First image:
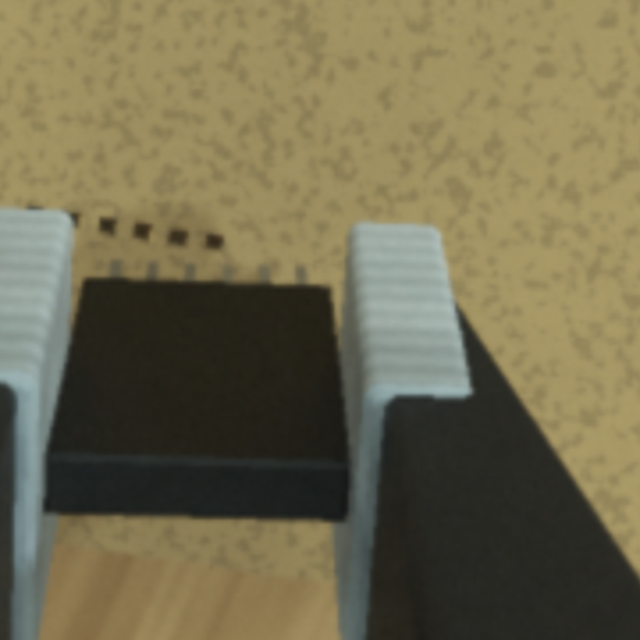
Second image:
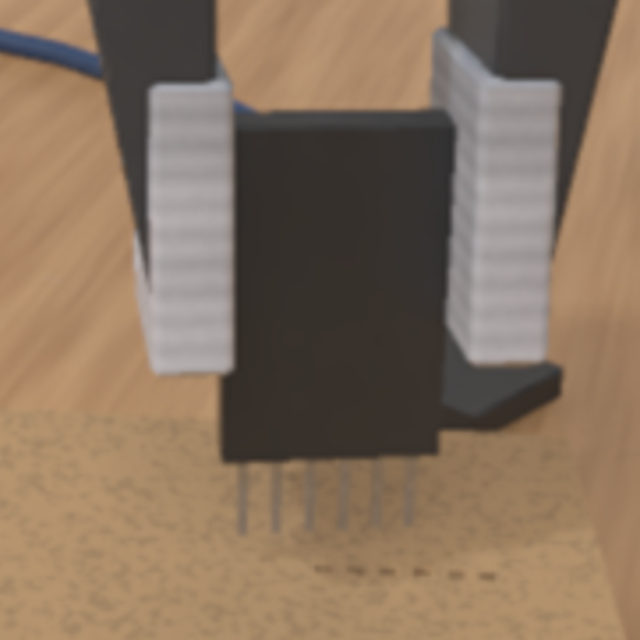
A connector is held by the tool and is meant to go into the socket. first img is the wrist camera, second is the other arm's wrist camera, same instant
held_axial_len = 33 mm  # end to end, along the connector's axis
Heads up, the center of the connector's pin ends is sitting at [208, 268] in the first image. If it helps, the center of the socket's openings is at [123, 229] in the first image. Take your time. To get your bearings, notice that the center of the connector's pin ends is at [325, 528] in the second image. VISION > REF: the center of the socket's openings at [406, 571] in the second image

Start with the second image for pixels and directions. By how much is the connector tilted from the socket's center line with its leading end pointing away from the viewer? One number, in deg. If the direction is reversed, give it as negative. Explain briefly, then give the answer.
Leading end at [325, 528]
30 mm back along its center line: [337, 153]
If it were straight, that would be at [356, 154]
The difference has a component of 0.4 px toward the viewer
At about 4.77 px/mm, that's 0.4 / 4.77 = 0.1 mm
Its back end leans asin(0.1 / 30) = 0° that way
Answer: 0

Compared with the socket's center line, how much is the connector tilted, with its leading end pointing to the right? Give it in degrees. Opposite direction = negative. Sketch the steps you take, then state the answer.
Leading end at [325, 528]
30 mm back along its center line: [337, 153]
If it were straight, that would be at [356, 154]
The difference has a component of 19.2 px to the left
At about 14.28 px/mm, that's 19.2 / 14.28 = 1.3 mm
Its back end leans asin(1.3 / 30) = 2° that way, so its leading end points to the right
Answer: 2

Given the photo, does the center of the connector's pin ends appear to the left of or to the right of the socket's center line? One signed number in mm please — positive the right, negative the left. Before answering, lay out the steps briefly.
Leading end at [325, 528], socket at [406, 571]
Gap along the axis ≈ 2.9 mm
Pushed straight in, it lands at [322, 562]
Its miss has a component of 83.6 px to the left
Scale that way ≈ 13.08 px/mm
Offset = 83.6 / 13.08 = 6.4 mm
Answer: -6.4

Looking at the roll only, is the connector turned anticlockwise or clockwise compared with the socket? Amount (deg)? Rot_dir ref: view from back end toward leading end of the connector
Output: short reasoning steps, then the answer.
Across its leading end, its midline runs from [237, 532] to [412, 524]
Matched to the socket, that would run from [236, 528] to [414, 529]
So it's rolled about 6° anticlockwise
Answer: anticlockwise, 6°

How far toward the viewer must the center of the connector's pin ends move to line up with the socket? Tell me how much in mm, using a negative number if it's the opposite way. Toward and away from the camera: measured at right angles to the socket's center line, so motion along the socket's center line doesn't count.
0.2
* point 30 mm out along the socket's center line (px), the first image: [67, 409]
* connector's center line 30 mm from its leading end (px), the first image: [198, 467]
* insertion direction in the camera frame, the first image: [-0.03, -0.21, 0.98]
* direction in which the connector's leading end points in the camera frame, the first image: [-0.07, -0.21, 0.97]
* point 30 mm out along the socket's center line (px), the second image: [443, 203]
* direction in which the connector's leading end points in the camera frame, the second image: [-0.05, 0.90, 0.44]
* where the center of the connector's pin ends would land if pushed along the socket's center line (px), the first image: [211, 254]
